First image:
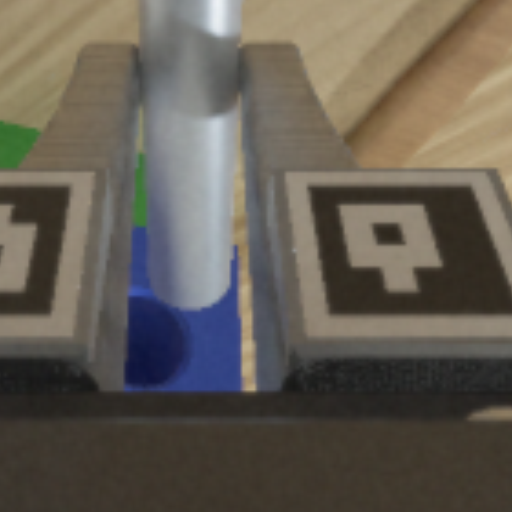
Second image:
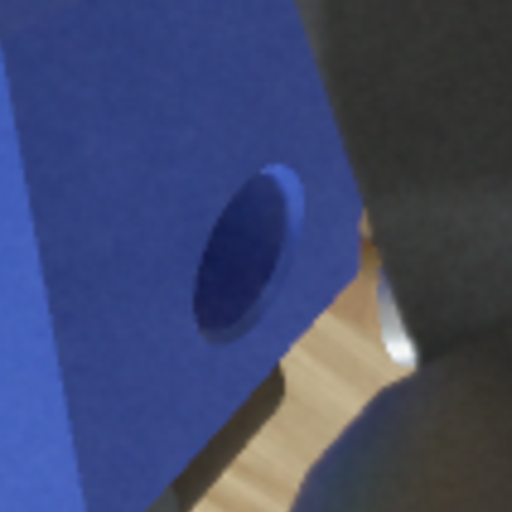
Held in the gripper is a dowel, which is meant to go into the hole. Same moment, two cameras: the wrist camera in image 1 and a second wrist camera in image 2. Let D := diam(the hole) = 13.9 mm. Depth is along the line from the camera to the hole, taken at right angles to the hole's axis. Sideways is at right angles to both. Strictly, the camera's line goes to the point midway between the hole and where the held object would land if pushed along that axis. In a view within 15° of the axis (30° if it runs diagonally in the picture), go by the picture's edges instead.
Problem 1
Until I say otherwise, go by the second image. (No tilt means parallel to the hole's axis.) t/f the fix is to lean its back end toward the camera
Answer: false

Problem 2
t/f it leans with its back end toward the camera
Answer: true

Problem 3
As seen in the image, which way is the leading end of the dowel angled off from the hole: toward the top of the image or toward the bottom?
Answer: bottom

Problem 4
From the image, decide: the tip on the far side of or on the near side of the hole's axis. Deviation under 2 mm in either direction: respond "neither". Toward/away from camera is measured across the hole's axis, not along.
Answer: far side

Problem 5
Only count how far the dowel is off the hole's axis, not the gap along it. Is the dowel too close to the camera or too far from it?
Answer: Too far

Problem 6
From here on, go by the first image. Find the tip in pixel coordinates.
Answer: (189, 276)

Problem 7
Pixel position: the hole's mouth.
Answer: (141, 336)

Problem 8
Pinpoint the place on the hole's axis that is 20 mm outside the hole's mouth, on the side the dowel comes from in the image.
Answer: (187, 268)

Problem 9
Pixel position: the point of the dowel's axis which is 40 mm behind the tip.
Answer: (189, 30)

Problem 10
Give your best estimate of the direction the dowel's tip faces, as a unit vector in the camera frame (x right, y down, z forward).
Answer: [0.00, 0.80, 0.60]

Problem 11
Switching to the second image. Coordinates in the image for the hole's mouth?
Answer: (252, 255)

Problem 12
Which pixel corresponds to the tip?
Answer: (403, 302)

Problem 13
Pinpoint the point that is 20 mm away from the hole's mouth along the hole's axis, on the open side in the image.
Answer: (484, 337)

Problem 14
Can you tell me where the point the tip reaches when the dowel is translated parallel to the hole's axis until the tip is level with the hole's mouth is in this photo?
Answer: (281, 259)

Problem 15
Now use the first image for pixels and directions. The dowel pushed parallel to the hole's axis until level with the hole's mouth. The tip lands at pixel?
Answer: (164, 313)

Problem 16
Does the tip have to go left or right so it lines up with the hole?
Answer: left

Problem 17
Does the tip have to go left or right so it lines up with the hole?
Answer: left
